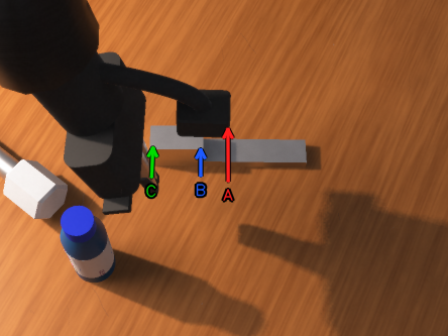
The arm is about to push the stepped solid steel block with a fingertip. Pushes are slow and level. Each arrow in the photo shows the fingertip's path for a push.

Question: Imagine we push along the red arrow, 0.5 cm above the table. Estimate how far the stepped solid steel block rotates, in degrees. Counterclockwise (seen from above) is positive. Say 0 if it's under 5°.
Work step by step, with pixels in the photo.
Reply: The push goes from [228, 180] to [227, 129].
In the photo, it goes mostly up.
The center of mass is at [206, 148].
The push's line passes right of the center of mass.
Pushing up, right of the center of mass, turns it counterclockwise.
Answer: 42
